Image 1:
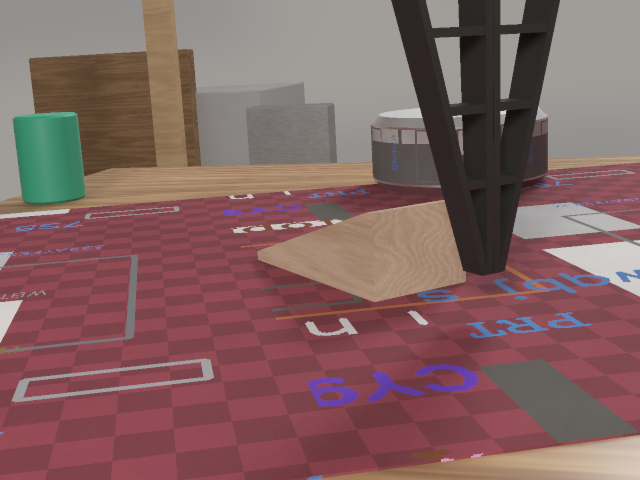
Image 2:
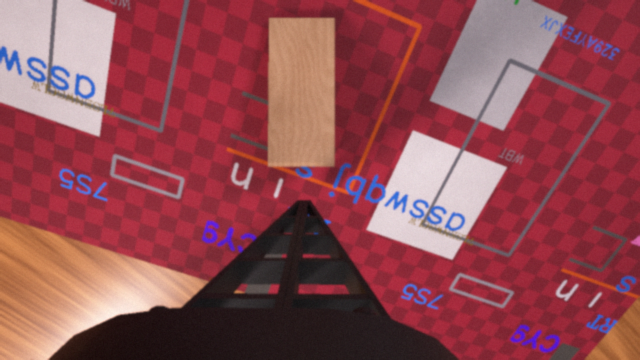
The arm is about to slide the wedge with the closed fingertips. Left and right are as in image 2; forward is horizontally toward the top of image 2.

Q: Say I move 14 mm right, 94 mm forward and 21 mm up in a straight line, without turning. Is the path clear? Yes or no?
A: No
